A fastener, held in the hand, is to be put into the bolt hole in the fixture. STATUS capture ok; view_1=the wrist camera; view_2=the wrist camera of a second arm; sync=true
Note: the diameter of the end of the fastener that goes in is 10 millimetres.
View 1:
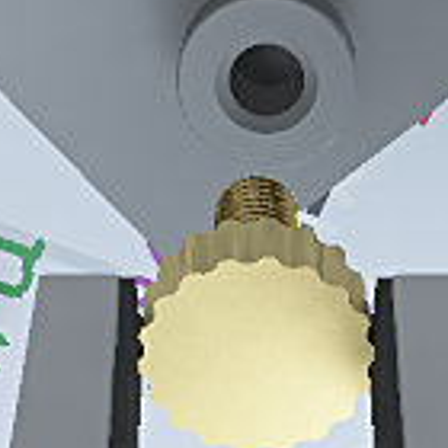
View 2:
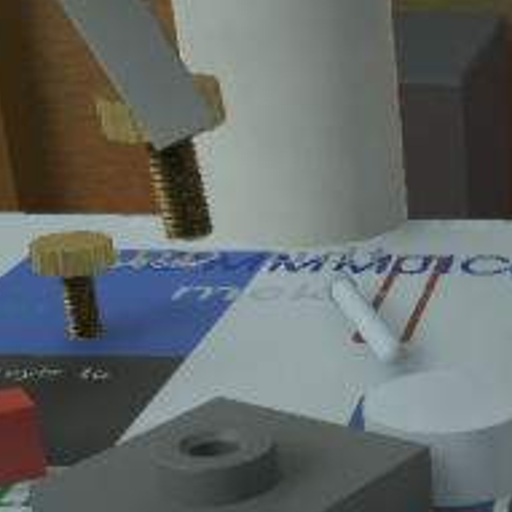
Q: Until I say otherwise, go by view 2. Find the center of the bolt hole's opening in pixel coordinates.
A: (214, 443)

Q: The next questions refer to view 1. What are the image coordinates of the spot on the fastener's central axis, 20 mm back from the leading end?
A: (256, 302)

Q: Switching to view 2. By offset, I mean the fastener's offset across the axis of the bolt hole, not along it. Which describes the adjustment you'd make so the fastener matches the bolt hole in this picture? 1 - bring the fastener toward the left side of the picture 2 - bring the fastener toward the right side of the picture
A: 1

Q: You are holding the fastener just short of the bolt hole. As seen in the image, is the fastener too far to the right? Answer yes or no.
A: Yes

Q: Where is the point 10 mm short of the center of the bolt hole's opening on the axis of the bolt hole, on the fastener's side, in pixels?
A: (208, 401)

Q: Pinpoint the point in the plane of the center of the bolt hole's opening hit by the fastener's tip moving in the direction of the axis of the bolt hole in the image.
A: (217, 442)

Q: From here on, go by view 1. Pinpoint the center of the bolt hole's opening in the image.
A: (266, 84)

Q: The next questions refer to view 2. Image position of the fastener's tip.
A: (190, 234)

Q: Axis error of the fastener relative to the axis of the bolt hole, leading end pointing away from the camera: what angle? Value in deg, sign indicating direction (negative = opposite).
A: 2.1

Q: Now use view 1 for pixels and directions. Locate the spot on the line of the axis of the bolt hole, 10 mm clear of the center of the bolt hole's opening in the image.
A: (264, 107)

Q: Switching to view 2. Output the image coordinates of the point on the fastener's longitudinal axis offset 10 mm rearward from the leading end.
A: (179, 188)

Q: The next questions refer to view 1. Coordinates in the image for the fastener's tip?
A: (256, 211)

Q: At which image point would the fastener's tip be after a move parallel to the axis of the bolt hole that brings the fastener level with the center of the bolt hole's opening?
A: (266, 79)

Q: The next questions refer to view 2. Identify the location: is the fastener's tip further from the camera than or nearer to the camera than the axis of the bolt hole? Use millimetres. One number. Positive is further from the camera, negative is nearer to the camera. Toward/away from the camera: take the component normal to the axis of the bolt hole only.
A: 0.0

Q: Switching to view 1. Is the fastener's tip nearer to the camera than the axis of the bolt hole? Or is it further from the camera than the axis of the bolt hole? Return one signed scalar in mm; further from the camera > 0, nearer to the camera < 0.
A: -0.8
